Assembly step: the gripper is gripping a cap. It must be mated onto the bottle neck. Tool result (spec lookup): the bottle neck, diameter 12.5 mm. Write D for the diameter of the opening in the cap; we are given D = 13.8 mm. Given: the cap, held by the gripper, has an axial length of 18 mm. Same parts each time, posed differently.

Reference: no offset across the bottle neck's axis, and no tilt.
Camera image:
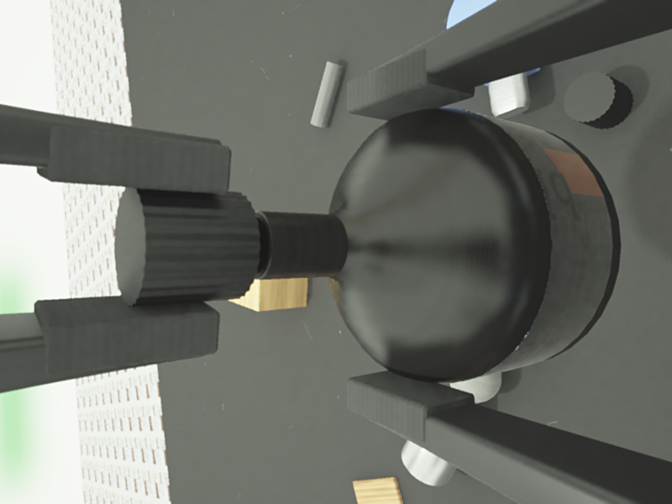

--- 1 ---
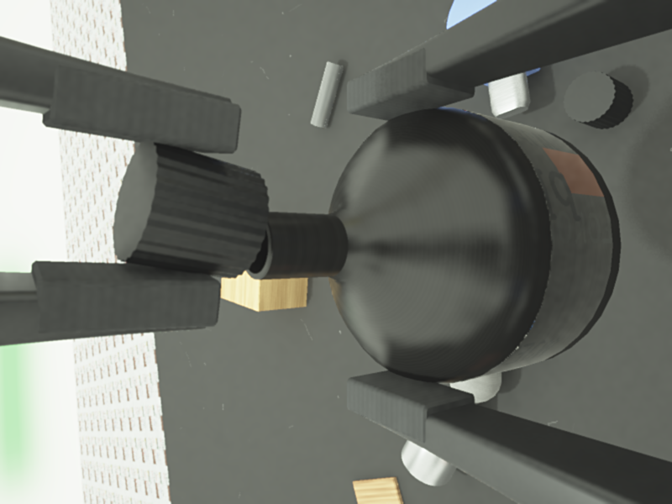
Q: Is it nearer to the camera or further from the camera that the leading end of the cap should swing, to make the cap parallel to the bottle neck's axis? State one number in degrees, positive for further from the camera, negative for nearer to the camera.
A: -2

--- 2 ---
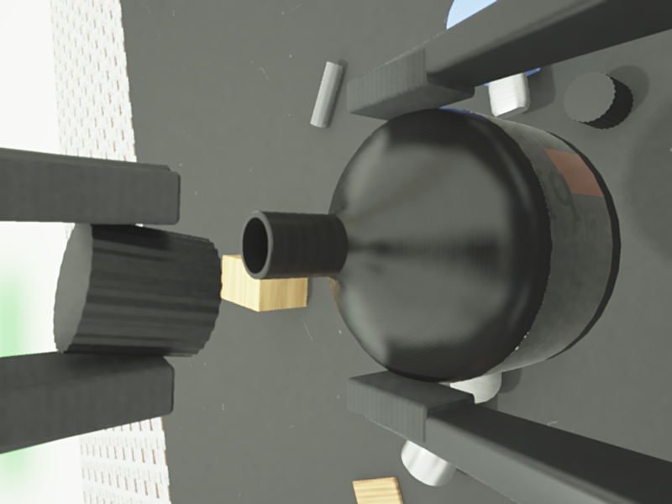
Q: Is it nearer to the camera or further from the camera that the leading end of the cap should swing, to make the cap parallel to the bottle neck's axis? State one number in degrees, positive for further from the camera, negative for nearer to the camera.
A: -3

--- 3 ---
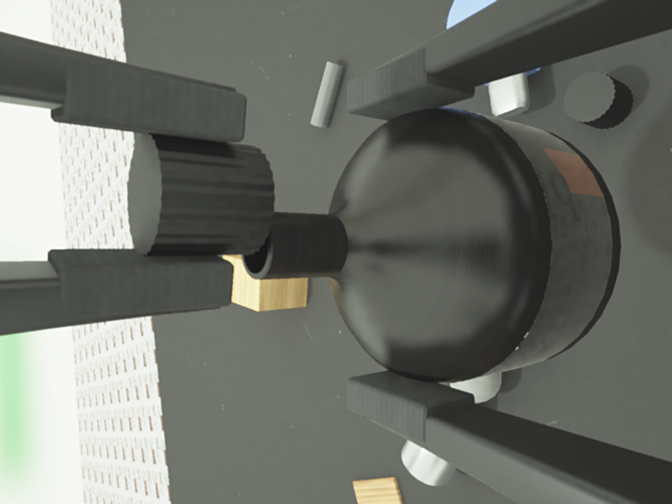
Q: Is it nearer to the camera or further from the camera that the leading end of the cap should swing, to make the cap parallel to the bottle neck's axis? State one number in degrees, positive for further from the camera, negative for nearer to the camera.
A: 0
